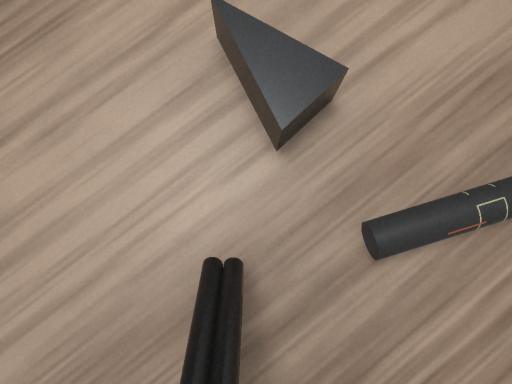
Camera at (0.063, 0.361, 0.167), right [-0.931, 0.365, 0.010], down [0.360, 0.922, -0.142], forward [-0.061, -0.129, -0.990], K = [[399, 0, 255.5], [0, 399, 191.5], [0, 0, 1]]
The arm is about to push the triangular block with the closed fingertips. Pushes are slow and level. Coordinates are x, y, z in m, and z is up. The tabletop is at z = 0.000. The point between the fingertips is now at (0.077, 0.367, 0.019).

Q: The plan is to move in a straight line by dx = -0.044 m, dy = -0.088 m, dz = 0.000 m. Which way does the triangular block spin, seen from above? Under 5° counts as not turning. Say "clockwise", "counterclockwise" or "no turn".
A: clockwise

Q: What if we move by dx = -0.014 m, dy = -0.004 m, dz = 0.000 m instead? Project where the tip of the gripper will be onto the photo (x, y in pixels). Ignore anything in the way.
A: (256, 254)

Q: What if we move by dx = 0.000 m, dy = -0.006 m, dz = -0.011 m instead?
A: (220, 263)

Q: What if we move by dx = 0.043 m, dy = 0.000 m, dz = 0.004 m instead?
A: (106, 327)

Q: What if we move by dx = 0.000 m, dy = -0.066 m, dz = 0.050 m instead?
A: (120, 54)

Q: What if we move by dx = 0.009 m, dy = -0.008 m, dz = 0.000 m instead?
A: (193, 267)
